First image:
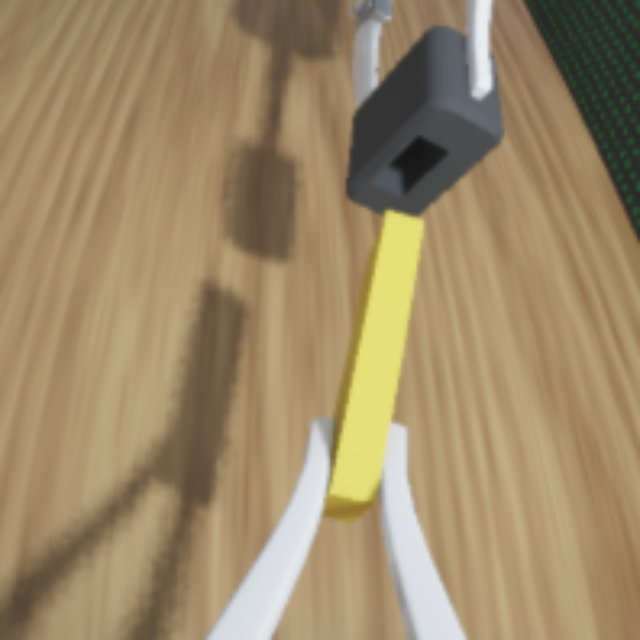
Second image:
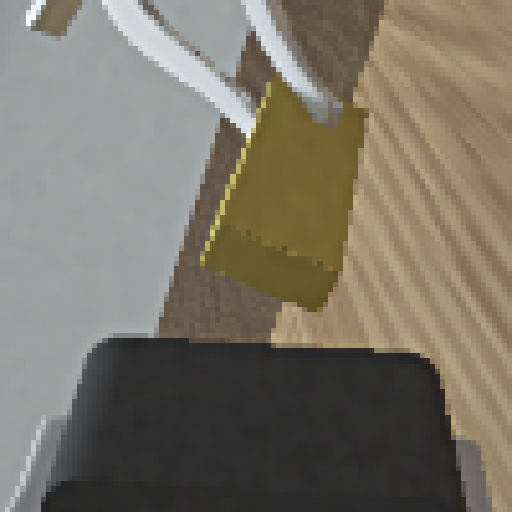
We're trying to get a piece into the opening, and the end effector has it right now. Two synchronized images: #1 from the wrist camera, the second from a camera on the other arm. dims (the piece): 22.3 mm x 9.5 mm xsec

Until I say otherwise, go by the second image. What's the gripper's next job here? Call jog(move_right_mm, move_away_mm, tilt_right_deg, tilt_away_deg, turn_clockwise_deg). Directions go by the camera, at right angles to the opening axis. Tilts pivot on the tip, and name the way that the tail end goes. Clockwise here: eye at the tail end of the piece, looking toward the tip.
jog(1.0, 5.0, -6, 4, 20)
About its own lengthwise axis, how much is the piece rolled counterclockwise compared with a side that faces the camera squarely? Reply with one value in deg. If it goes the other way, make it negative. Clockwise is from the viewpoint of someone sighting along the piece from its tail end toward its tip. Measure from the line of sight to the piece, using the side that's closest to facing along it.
9
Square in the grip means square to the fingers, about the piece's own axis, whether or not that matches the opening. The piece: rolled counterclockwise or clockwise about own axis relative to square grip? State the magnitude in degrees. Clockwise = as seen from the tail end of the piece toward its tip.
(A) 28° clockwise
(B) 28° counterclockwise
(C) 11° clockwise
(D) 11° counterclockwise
C
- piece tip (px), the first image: (394, 239)
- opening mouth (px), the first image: (410, 167)
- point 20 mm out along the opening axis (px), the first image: (408, 220)
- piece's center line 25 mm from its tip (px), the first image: (378, 323)
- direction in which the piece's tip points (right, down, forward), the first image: [0.17, -0.79, 0.60]
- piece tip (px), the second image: (269, 269)
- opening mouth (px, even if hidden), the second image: (269, 391)
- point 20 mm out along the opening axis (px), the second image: (272, 324)
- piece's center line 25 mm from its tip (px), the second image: (288, 201)
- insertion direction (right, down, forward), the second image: [-0.01, 0.35, -0.94]
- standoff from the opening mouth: 29.6 mm
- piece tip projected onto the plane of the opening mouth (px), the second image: (264, 362)
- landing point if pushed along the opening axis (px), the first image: (397, 158)
